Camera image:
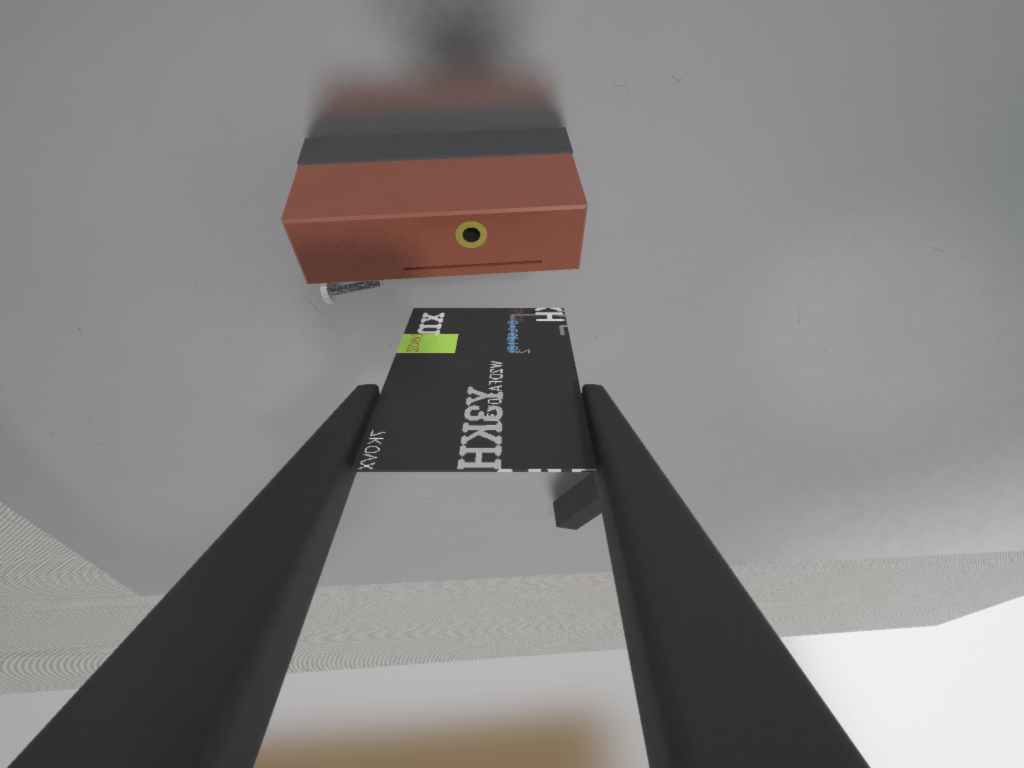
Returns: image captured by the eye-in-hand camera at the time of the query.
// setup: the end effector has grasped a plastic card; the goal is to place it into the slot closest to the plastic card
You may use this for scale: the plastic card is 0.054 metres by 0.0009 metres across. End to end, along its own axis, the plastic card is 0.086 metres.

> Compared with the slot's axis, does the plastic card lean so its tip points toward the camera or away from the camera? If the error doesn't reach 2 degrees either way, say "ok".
Away
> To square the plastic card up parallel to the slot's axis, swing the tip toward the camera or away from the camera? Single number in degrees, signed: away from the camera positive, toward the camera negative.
-20
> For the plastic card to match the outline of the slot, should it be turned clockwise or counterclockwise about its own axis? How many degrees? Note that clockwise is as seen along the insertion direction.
Counterclockwise, 1 degree
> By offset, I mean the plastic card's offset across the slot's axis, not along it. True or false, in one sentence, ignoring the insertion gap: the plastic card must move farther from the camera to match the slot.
True, it must move farther from the camera.
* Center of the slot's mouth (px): (473, 265)
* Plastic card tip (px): (488, 309)
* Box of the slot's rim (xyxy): [406, 260, 539, 270]
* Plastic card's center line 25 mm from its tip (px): (485, 341)
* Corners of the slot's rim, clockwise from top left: (406, 267), (539, 260), (539, 263), (407, 270)
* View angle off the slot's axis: 39 degrees
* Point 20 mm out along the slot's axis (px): (475, 300)
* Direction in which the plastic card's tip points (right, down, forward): [0.00, -0.54, 0.84]
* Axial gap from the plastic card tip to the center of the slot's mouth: 27.4 mm
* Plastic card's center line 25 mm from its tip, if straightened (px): (493, 361)
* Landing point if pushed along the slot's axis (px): (484, 260)
